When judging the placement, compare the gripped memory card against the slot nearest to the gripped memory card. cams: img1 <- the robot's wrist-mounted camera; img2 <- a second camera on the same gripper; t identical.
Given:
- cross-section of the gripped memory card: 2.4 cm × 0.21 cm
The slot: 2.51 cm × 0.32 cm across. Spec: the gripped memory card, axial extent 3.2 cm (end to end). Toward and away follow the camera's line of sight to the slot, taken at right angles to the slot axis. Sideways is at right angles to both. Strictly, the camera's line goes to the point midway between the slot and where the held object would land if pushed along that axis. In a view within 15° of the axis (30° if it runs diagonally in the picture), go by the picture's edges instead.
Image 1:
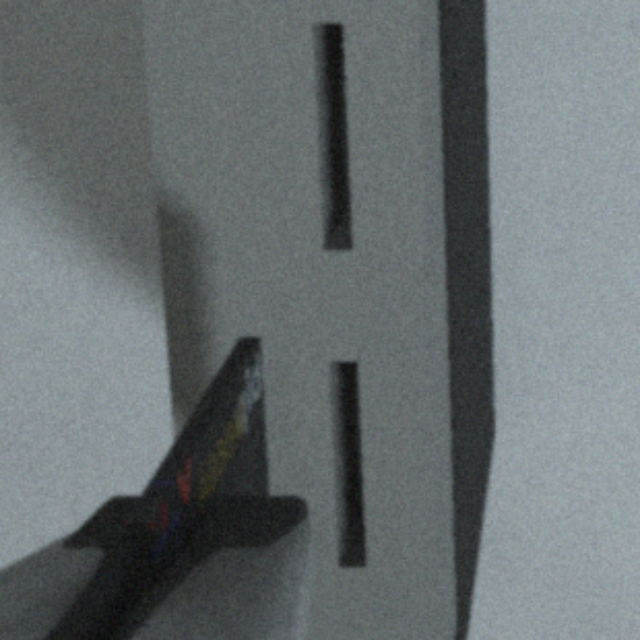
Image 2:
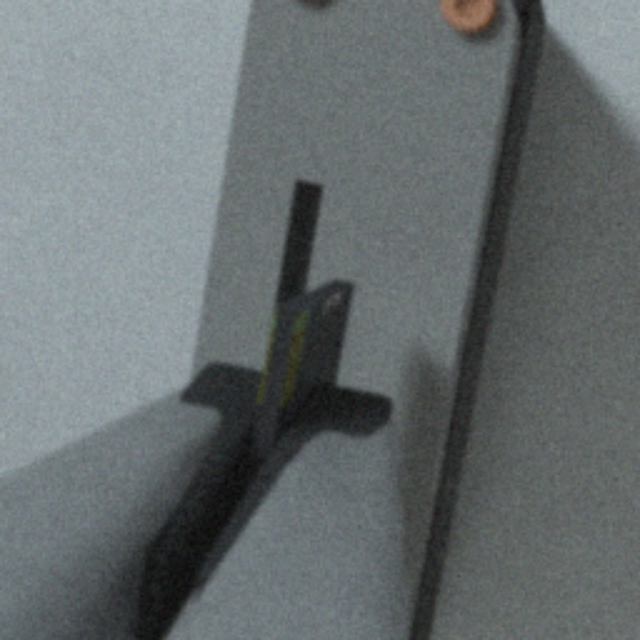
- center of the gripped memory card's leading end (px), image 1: [257, 444]
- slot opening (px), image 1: [348, 466]
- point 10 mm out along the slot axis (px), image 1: [330, 516]
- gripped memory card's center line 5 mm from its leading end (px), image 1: [244, 471]
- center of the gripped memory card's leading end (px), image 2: [325, 390]
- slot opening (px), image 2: [291, 292]
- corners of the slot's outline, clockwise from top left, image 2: [295, 179], [323, 184], [286, 402], [258, 397]
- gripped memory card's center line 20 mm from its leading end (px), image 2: [289, 423]
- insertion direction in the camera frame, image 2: [-0.04, -0.15, 0.99]
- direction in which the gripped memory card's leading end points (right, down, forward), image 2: [-0.04, -0.13, 0.99]
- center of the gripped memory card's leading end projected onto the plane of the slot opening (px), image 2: [340, 375]
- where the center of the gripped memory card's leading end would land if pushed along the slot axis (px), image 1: [281, 397]
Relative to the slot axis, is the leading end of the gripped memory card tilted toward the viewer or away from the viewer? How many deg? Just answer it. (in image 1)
toward, 1 degree
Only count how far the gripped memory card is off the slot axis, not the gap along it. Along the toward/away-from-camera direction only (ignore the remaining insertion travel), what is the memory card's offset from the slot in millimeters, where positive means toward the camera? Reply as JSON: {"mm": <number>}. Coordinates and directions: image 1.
{"mm": 4.7}
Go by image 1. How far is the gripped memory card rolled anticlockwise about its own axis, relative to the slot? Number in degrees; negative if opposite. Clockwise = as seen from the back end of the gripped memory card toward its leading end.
-1
